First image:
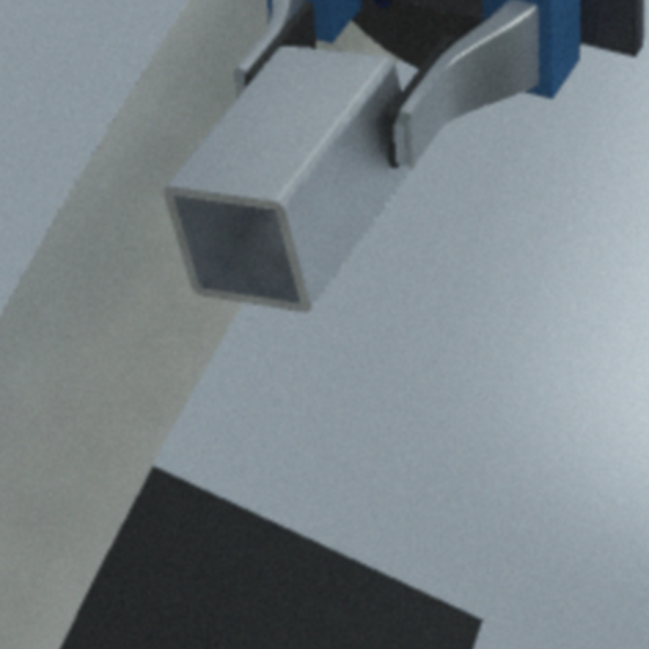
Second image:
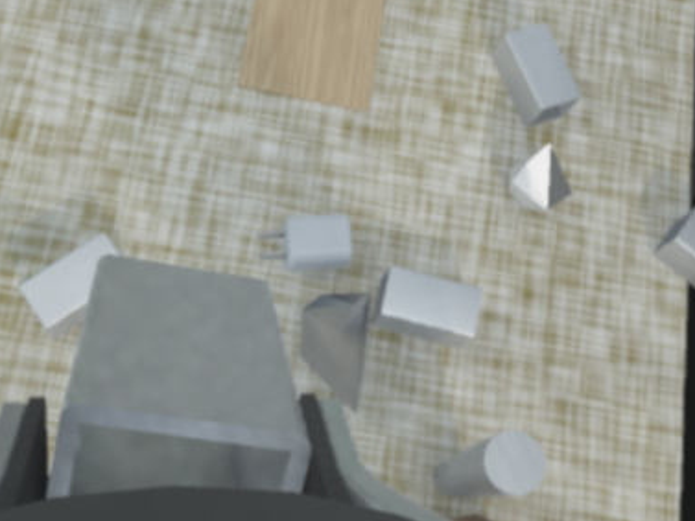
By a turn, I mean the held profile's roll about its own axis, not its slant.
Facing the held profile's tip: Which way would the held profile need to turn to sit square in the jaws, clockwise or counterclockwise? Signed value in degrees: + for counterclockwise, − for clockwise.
-10

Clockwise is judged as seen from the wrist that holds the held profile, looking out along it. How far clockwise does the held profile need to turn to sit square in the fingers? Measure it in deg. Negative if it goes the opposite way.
-10

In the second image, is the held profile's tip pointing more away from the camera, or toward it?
away
